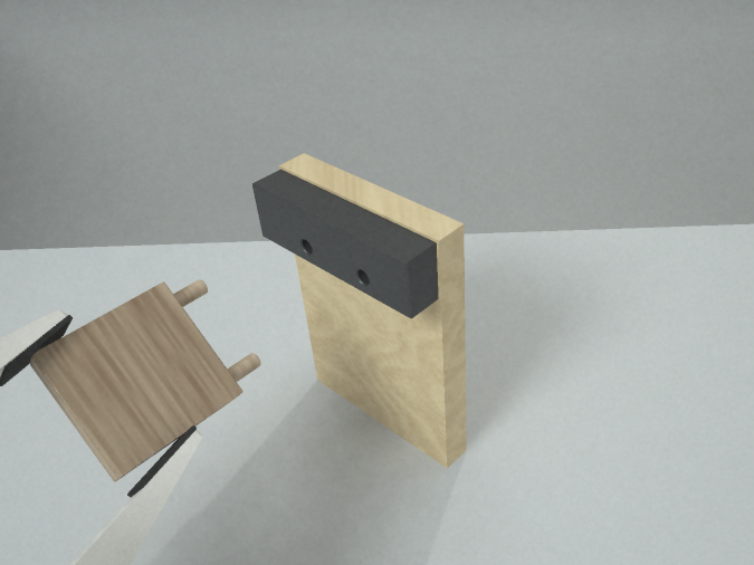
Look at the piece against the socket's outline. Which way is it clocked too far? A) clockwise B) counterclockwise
A
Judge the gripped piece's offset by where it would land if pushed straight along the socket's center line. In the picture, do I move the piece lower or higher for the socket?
Move it lower in the picture.
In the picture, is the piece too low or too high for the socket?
It's too high in the picture.
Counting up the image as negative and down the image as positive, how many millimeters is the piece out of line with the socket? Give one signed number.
-1.6 mm
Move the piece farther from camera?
No
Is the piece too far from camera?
Yes
